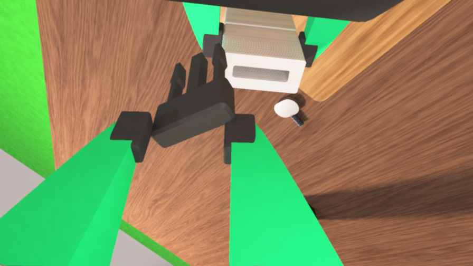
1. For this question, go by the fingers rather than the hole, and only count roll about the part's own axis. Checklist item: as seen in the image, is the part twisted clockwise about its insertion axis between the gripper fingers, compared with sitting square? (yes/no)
No

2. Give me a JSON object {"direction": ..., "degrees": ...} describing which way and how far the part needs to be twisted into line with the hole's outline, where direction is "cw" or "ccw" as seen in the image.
{"direction": "cw", "degrees": 33}

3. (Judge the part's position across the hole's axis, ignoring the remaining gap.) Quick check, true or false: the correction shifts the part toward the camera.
False

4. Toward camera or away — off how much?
5.8 mm toward the camera.

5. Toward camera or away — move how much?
5.8 mm away from the camera.

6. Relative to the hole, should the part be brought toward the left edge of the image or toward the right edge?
It should be brought toward the right edge.

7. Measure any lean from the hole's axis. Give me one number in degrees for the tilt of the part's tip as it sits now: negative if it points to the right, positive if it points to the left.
+2°
